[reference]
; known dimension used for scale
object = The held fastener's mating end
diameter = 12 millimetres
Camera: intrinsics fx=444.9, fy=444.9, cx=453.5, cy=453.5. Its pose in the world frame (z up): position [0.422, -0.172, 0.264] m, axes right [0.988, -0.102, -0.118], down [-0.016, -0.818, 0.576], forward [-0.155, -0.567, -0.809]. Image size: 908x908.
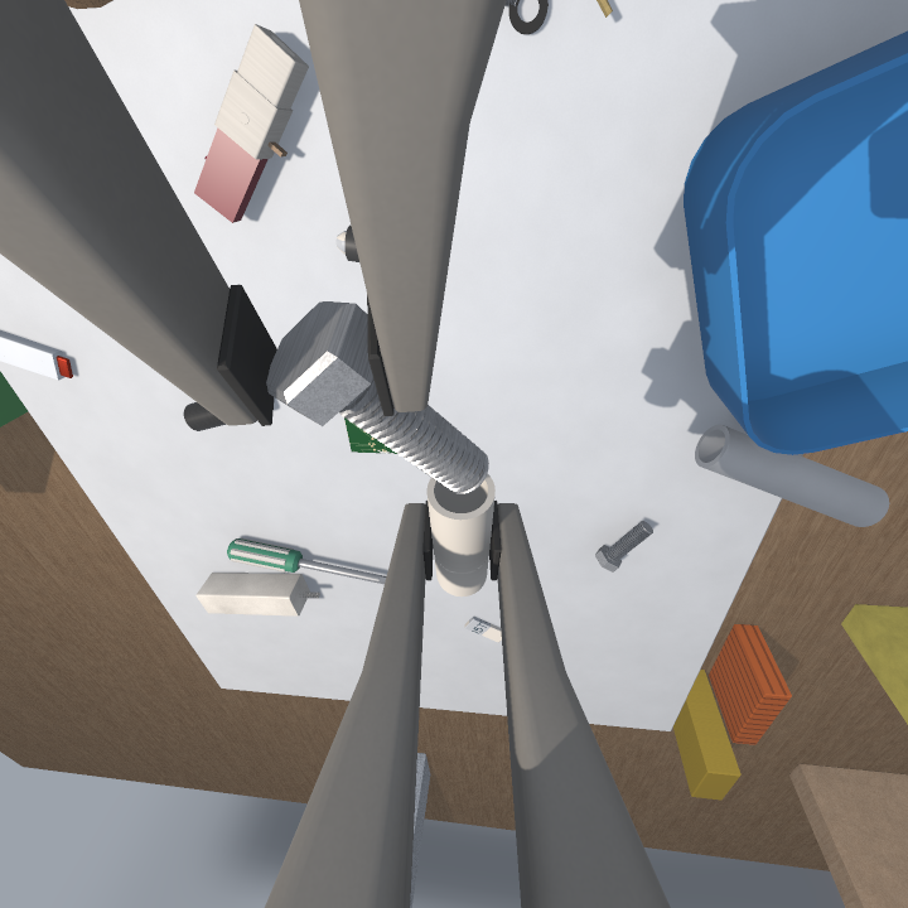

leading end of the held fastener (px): (468, 472)
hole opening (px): (461, 489)
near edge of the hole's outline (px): (460, 513)
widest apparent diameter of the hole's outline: 54 px
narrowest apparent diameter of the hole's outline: 45 px
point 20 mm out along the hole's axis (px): (460, 434)
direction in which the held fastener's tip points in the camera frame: [0.58, 0.46, 0.68]
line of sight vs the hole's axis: 34°
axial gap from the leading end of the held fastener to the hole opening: 3.9 mm
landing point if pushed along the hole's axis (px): (468, 481)
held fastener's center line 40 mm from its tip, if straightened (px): (470, 325)
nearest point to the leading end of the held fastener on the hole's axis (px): (460, 480)
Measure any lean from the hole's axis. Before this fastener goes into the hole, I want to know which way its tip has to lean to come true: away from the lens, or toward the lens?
Toward the lens
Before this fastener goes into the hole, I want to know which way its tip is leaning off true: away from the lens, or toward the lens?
Away from the lens
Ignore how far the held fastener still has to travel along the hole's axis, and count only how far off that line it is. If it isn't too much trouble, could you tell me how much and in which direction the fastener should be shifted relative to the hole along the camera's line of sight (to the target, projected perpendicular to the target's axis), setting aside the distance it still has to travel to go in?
2.3 mm toward the camera
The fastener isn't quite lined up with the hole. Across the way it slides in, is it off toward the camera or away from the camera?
away
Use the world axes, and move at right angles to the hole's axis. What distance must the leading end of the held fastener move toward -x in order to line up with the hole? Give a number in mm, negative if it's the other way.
1.5
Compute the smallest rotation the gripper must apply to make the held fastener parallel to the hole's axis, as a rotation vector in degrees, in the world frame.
[-7, 10, -32]
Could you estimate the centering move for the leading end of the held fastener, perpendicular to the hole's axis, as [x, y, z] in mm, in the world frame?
[-1.5, -0.5, 2.4]
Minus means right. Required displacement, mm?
1.7 mm
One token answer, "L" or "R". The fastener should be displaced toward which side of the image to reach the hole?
L
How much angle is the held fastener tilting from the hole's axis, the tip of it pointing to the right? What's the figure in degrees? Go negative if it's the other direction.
34
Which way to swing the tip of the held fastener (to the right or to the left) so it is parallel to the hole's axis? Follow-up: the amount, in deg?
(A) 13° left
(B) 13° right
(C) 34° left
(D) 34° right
C
